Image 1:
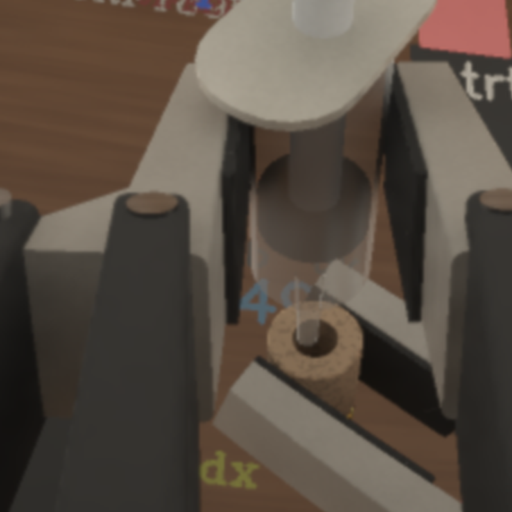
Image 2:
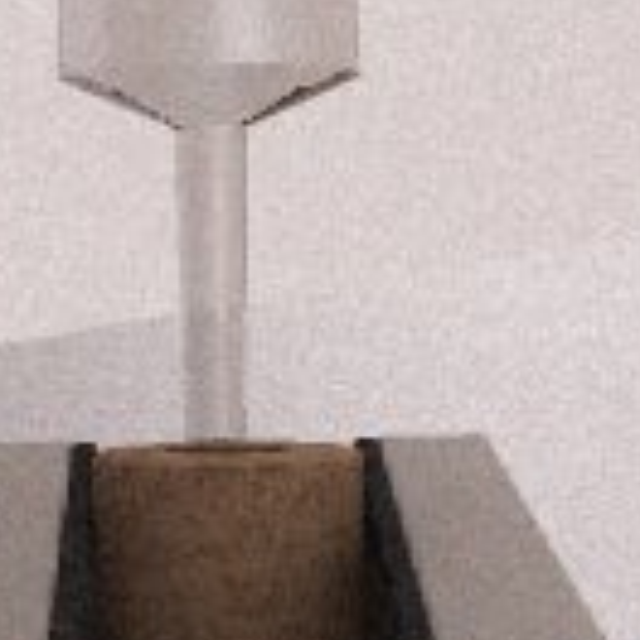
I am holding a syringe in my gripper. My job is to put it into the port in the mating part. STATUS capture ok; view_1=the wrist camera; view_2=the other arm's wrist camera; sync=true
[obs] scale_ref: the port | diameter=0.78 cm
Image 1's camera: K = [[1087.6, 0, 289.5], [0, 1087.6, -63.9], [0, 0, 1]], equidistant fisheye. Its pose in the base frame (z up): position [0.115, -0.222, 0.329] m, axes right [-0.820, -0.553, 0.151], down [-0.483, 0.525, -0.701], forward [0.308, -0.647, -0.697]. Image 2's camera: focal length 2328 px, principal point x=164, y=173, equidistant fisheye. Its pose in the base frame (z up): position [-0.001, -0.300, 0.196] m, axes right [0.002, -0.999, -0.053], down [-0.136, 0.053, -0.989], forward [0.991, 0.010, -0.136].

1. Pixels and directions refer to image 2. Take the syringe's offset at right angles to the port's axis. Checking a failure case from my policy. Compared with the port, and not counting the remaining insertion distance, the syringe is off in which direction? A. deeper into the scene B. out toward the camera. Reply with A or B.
A
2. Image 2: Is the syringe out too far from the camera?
Yes
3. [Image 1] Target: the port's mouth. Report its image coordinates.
x=315, y=338
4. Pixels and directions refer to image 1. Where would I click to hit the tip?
x=307, y=336
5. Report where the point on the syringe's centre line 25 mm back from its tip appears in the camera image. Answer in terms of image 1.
x=311, y=250
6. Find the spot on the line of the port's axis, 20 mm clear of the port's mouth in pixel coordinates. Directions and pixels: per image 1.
x=319, y=270
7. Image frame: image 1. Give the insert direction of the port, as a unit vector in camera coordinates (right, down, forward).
[-0.02, 0.80, 0.60]
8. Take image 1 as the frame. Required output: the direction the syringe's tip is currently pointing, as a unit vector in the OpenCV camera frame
[-0.02, 0.80, 0.60]
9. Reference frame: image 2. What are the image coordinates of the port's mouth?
x=227, y=449
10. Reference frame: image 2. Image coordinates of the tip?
x=214, y=440
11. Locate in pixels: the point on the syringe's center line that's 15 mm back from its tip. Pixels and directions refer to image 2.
x=211, y=192
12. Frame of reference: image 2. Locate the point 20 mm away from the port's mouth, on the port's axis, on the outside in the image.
x=222, y=115
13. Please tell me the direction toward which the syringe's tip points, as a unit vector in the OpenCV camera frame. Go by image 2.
[0.01, 1.00, -0.05]
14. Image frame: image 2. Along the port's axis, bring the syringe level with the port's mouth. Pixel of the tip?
x=215, y=448
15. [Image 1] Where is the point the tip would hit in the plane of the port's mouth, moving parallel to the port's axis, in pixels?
x=306, y=338
